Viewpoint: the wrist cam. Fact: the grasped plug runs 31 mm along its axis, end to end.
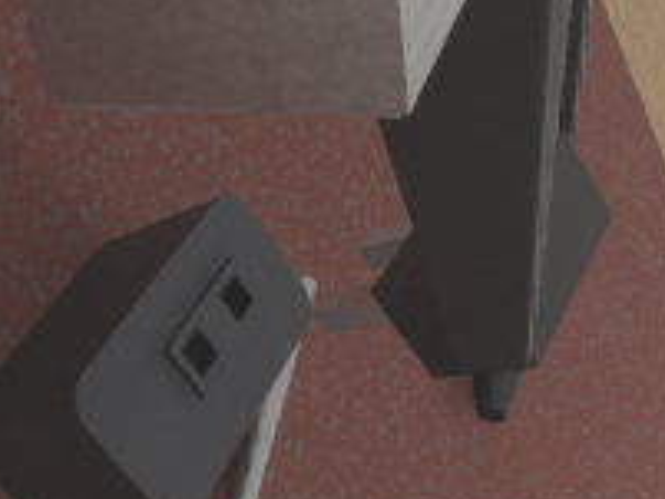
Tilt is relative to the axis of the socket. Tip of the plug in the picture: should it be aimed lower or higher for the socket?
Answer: lower
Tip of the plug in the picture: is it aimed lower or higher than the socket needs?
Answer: higher
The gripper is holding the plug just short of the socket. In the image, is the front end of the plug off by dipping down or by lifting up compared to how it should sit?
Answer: up
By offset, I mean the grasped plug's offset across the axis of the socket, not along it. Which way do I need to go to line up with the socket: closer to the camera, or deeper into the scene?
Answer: Deeper into the scene.
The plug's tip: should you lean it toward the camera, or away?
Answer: toward
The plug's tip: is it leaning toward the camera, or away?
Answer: away
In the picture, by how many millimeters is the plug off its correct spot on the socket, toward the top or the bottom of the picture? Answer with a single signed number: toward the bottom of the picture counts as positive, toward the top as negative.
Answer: -0.8 mm
